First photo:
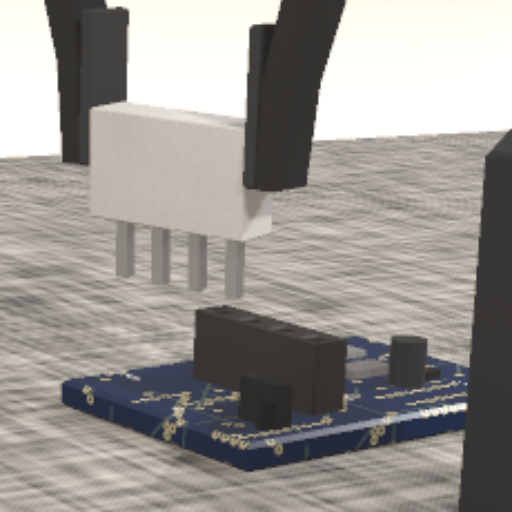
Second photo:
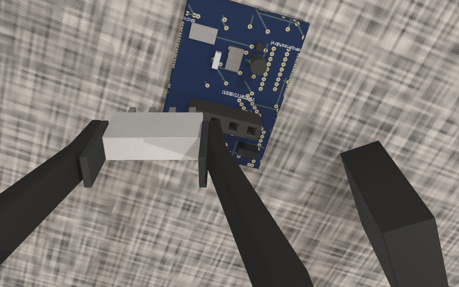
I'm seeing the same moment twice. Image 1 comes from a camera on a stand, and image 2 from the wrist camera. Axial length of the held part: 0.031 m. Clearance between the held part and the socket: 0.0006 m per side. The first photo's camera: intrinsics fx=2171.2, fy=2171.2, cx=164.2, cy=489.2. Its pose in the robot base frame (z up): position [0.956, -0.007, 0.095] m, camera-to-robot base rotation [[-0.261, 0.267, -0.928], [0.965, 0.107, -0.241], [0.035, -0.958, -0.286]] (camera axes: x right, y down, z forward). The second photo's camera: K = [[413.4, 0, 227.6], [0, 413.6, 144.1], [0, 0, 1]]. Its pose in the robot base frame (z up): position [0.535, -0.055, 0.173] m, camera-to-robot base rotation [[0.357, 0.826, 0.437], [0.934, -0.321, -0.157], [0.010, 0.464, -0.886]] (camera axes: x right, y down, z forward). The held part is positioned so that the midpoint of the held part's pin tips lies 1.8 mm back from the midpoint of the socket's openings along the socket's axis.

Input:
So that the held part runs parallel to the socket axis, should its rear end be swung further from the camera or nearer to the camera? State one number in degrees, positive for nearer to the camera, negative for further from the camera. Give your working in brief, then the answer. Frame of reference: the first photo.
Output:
If it were straight, the held part would be seen about 79° from end-on
It's seen about 76° from end-on
Its rear end leans 79 - 76 = 3° nearer to the camera, so its leading end points further from the camera
Final answer: -3
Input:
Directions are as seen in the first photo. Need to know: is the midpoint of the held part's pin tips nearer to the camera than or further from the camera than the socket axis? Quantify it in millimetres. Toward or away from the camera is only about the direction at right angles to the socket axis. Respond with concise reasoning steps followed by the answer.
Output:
The first photo: leading end at [178, 286], socket at [269, 324]
The second photo: leading end at [163, 109], socket at [223, 124]
Let g be the gap along the axis, d the offset away from the first photo's camera, and s the offset to the right in the first photo
s ≈ -16.0 mm
In the first photo it looks 5.9 mm out along the axis: 0.98 g + 0.21 d = 5.9
In the second photo it looks -6.1 mm out along the axis: 0.42 g - 0.75 d - 0.51 s = -6.1
Solving: g = 1.7 mm, d = 20.0 mm
Final answer: Further, 20.0 mm
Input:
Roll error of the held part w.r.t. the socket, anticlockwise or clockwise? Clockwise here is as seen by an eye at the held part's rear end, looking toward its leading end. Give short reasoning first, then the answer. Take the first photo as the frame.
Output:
Across its leading end, its midline runs from [120, 275] to [239, 298]
Matched to the socket, that would run from [133, 272] to [226, 301]
So it's rolled about 15° anticlockwise
Final answer: Anticlockwise
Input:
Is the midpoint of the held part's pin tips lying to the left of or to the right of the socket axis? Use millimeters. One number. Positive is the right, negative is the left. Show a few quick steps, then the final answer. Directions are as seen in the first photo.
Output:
Leading end at [178, 286], socket at [269, 324]
Gap along the axis ≈ 1.8 mm
Pushed straight in, it lands at [178, 296]
Its miss has a component of 92.3 px to the left
Scale that way ≈ 5.75 px/mm
Offset = 92.3 / 5.75 = 16.1 mm
Final answer: -16.1
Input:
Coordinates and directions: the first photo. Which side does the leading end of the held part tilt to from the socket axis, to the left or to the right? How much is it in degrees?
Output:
Right, 1°
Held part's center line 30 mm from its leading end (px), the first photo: [181, 118]
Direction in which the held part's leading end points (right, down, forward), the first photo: [-0.01, 0.94, 0.33]
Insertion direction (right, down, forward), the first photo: [-0.03, 0.96, 0.29]
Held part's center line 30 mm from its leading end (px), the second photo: [152, 148]
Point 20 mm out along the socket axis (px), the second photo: [223, 147]
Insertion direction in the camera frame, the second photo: [-0.01, -0.46, 0.89]
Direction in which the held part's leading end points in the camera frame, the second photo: [-0.02, -0.51, 0.86]
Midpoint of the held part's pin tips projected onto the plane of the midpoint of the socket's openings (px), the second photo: [163, 108]
